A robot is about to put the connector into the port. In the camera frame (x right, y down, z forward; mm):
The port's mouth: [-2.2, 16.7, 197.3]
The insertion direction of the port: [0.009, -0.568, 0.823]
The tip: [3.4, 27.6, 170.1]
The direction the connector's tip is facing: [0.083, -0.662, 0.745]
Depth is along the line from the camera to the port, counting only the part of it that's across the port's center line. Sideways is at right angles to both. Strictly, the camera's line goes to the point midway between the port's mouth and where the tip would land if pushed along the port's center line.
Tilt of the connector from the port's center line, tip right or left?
Right

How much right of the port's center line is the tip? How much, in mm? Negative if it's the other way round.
5.8

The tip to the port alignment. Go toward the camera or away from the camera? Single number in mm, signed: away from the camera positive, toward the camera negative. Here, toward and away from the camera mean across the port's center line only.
6.5

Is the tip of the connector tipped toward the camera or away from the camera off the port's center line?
Toward
